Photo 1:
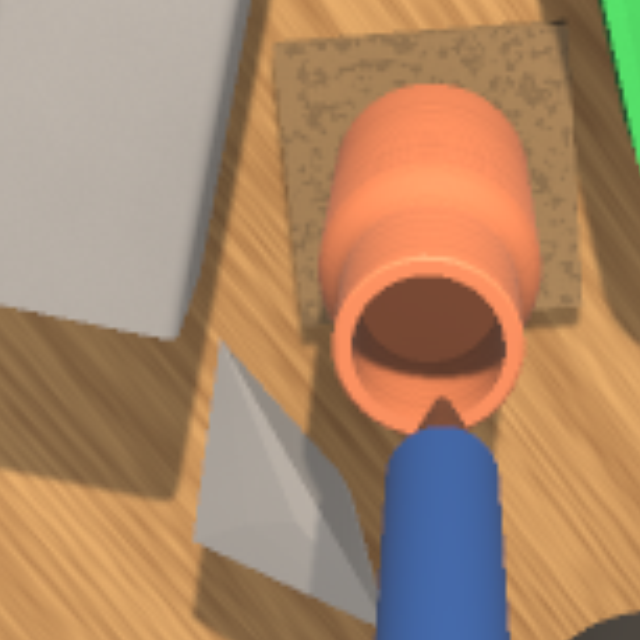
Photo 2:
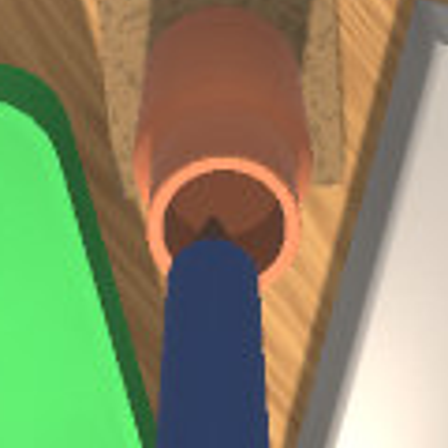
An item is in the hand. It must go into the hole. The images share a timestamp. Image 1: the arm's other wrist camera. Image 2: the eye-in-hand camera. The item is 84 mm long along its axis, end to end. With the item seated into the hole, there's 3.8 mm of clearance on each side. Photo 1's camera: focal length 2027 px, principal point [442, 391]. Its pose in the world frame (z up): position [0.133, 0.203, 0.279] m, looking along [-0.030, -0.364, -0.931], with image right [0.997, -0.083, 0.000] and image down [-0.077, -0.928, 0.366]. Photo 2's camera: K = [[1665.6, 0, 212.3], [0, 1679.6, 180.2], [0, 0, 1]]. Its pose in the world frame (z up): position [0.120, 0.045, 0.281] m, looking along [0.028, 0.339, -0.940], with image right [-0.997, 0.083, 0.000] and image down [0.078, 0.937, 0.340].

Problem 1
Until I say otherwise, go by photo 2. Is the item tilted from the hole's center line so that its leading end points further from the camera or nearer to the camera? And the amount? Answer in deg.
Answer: 0°
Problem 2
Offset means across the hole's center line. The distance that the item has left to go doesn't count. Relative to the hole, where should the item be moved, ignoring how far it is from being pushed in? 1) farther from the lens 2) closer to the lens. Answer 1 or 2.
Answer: 1
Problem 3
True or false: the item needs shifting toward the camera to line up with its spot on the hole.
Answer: False
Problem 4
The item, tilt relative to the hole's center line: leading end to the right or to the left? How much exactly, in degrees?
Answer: 0°
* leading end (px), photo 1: [442, 404]
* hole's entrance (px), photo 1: [428, 349]
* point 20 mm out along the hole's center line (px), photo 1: [427, 419]
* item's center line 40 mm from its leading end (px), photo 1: [442, 575]
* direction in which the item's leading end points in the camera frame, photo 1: [0.00, -0.37, 0.93]
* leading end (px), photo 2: [212, 222]
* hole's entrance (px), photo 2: [224, 228]
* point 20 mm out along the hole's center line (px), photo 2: [225, 288]
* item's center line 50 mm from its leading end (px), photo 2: [212, 402]
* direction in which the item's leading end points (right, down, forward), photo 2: [0.00, -0.34, 0.94]
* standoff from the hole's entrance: 7.1 mm
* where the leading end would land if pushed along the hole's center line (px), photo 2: [212, 203]
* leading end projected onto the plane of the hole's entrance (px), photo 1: [442, 380]
